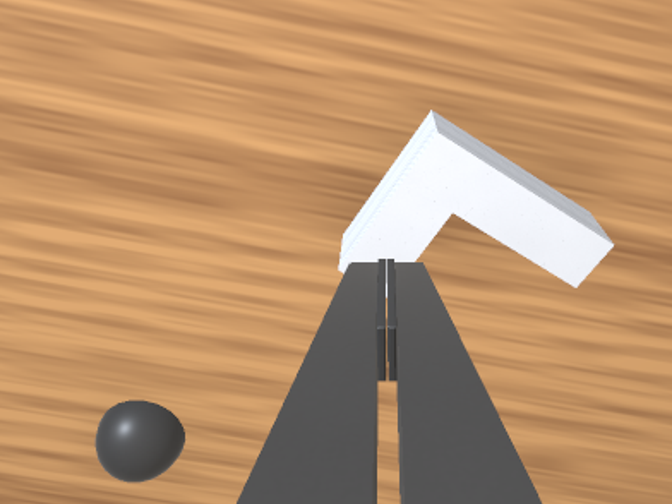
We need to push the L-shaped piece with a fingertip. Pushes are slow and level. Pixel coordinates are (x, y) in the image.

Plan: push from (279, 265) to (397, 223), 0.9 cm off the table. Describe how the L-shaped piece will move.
It slides along with almost no turn.
